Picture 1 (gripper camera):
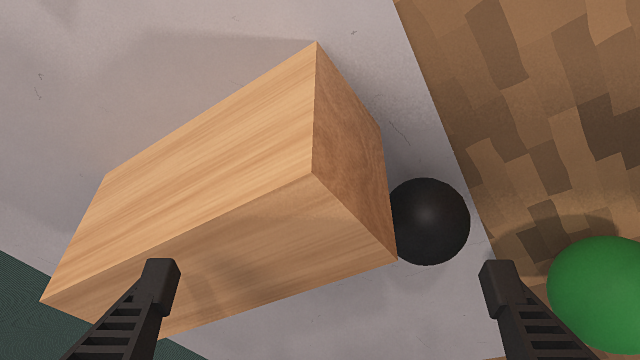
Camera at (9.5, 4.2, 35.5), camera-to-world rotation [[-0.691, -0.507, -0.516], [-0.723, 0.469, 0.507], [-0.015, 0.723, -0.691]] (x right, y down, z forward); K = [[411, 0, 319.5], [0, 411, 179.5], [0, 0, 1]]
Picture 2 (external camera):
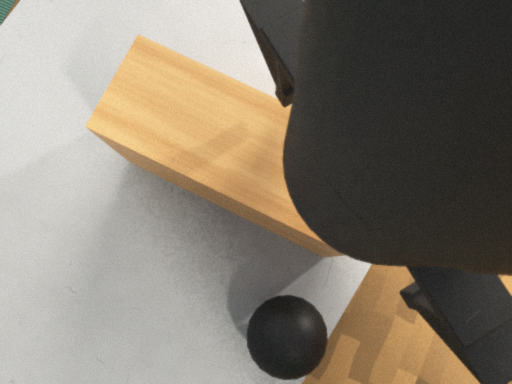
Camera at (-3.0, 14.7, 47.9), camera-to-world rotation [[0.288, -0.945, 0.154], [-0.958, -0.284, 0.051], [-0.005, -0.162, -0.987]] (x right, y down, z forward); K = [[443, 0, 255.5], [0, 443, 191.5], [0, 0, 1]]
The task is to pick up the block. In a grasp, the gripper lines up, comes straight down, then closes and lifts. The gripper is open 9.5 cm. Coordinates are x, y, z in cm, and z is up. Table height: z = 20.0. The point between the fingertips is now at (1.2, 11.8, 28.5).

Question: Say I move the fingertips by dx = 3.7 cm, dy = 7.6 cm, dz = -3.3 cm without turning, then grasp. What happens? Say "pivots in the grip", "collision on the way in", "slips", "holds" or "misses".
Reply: collision on the way in

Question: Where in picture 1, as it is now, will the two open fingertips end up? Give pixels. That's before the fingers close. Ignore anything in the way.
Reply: (21, 227) and (247, 228)

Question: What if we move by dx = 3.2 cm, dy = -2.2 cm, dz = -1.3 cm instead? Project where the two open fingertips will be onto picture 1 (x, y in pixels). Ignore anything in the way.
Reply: (130, 148) and (483, 148)

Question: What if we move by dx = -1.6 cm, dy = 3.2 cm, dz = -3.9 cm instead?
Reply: (192, 231) and (408, 231)
